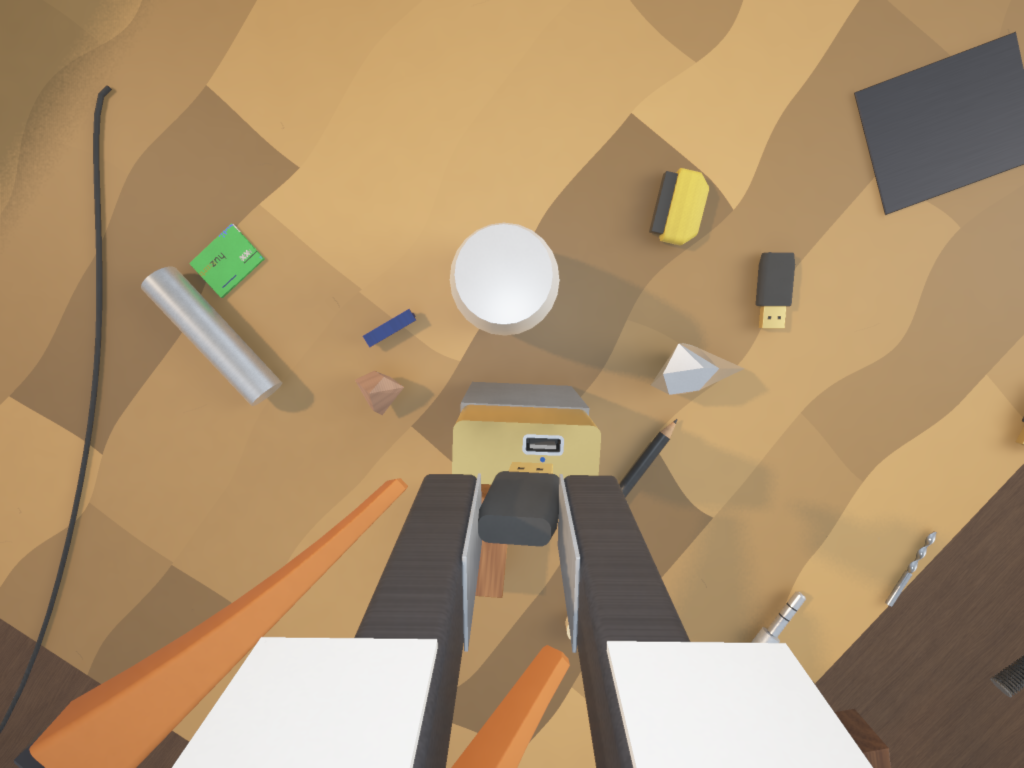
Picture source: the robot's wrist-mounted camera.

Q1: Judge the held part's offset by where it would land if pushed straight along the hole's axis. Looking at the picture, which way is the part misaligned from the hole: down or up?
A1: Up
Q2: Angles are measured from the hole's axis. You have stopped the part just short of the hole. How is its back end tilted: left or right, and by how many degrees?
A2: Left, 8°
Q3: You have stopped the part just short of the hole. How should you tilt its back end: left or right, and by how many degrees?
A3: Right, 8°
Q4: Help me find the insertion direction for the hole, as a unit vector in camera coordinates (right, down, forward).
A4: [0.00, -0.14, 0.99]
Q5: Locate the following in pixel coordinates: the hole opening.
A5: (543, 445)
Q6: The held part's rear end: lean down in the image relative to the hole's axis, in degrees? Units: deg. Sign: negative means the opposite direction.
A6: +2
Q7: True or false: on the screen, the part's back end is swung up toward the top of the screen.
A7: False
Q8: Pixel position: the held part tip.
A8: (532, 469)
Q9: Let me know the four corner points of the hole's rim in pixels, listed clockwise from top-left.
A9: (526, 437), (561, 438), (560, 452), (525, 451)
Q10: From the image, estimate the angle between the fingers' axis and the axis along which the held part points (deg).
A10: 8°
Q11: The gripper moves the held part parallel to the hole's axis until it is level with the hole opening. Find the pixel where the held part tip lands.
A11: (527, 437)
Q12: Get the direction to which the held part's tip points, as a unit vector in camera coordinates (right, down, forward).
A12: [0.14, -0.17, 0.98]
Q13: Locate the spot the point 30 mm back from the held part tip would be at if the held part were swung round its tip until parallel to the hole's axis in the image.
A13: (537, 509)
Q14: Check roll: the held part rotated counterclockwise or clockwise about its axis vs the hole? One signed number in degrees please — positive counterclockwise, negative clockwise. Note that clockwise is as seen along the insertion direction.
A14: +2
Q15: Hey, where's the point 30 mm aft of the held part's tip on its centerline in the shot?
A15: (519, 511)
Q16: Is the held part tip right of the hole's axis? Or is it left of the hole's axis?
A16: Left
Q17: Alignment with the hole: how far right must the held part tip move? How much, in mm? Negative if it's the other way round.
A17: +6
